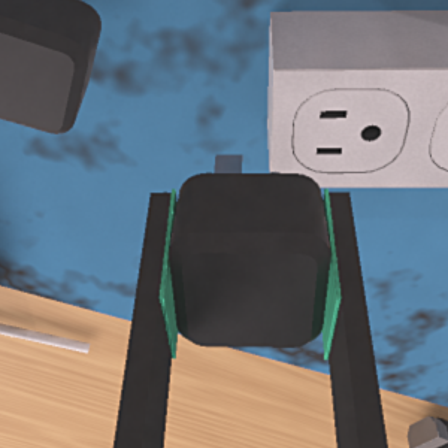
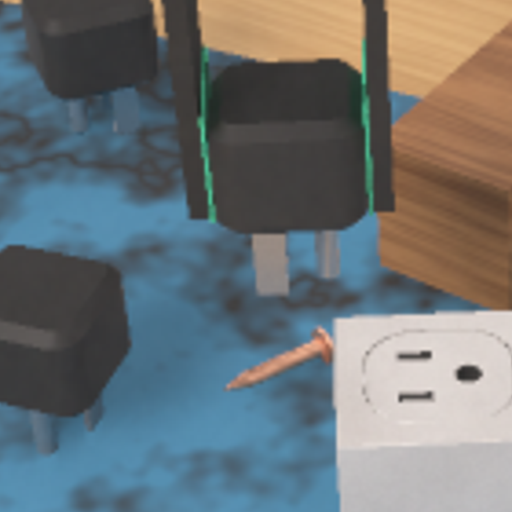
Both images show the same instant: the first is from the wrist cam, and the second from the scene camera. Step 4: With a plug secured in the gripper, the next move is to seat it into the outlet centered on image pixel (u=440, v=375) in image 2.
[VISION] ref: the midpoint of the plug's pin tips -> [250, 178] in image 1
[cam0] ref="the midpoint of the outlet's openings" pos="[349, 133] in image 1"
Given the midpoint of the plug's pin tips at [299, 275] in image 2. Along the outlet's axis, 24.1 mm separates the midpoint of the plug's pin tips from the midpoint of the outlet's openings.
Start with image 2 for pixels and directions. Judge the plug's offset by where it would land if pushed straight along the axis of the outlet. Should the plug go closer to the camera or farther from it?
Closer
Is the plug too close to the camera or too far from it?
Too far
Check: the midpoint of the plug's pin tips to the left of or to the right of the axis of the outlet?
Left
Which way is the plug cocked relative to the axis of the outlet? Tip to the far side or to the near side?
Near side
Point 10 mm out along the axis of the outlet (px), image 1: [354, 156]
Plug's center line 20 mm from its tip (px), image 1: [250, 230]
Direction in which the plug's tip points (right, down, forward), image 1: [0.02, -0.61, 0.79]
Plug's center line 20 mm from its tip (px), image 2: [292, 189]
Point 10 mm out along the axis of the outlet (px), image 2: [439, 338]
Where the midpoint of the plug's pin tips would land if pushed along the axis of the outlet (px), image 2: [306, 366]
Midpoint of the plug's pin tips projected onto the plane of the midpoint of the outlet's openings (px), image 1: [250, 119]
